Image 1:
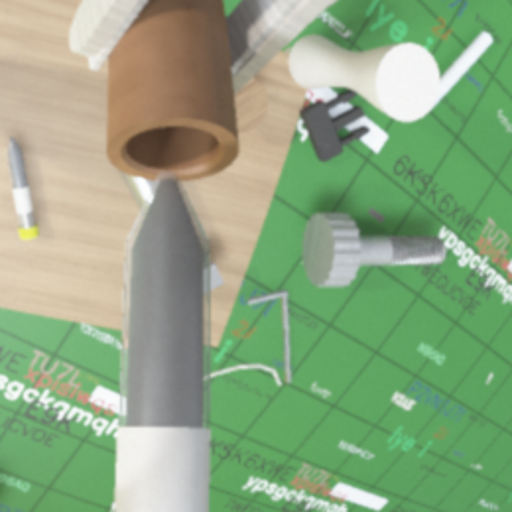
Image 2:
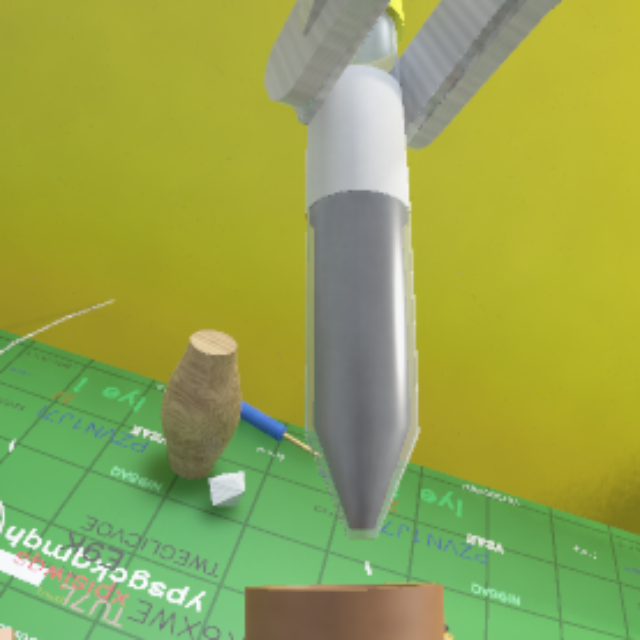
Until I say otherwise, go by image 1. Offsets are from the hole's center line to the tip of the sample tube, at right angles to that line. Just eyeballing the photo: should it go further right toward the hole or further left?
It should go further right.
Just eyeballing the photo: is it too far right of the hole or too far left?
It's too far left.
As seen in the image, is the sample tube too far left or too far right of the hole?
Too far left
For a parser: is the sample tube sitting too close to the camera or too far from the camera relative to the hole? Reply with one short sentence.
It is too close to the camera.
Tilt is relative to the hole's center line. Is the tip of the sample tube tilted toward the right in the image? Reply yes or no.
yes
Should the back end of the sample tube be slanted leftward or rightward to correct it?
It should be slanted rightward.
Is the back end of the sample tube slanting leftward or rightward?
It slants leftward.
